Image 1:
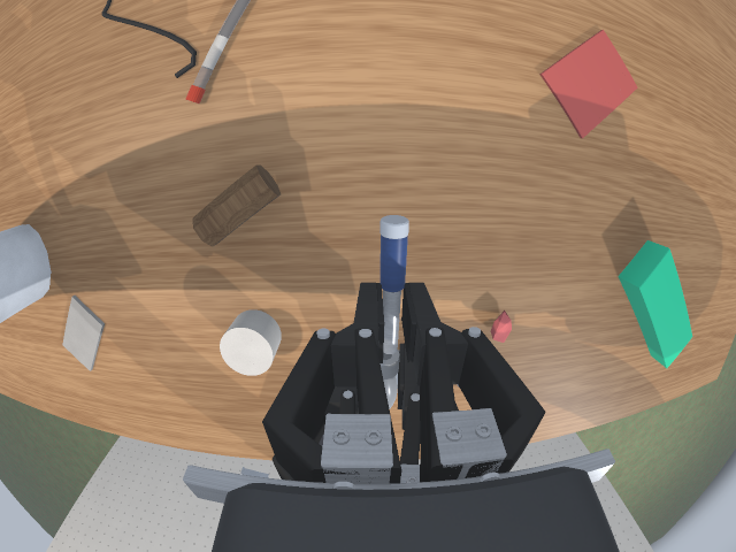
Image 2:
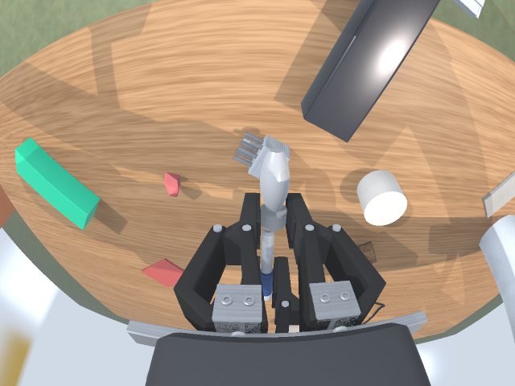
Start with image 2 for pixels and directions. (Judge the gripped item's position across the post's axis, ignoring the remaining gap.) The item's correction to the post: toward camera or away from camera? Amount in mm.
Toward camera, 2.2 mm.
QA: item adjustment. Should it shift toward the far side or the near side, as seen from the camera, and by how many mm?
Near side, 2.2 mm
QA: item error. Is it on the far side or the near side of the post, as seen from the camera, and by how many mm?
Far side, 2.2 mm
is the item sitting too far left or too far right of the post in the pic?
too far right
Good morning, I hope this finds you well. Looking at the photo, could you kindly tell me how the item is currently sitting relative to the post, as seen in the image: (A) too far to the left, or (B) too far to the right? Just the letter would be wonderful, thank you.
B
